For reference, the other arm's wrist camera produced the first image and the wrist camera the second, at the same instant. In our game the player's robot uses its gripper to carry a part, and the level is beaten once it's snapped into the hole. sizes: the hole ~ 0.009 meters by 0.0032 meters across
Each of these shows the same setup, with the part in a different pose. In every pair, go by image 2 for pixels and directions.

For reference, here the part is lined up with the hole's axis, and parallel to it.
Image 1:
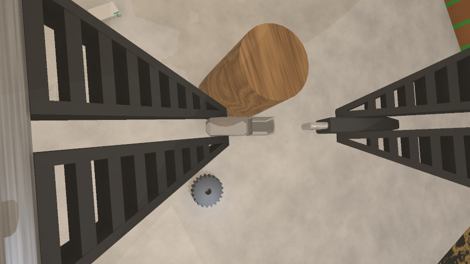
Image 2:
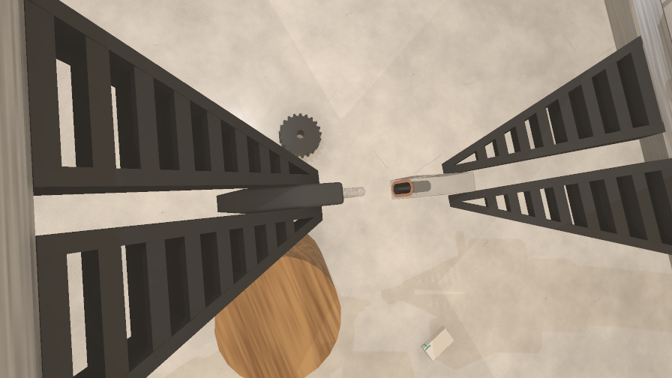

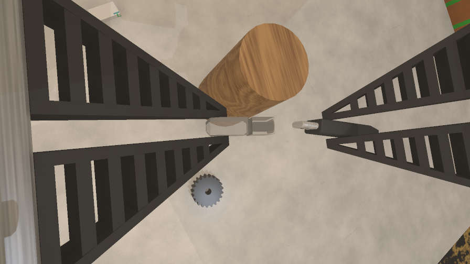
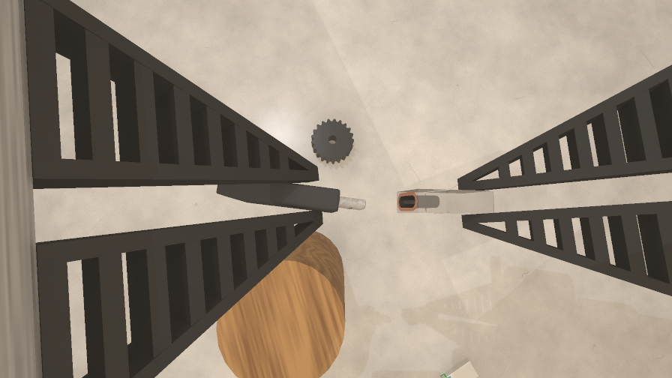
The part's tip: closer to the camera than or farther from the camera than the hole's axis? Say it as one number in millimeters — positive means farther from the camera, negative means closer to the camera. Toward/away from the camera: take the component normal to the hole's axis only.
2
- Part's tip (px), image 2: [362, 205]
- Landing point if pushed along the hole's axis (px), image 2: [403, 205]
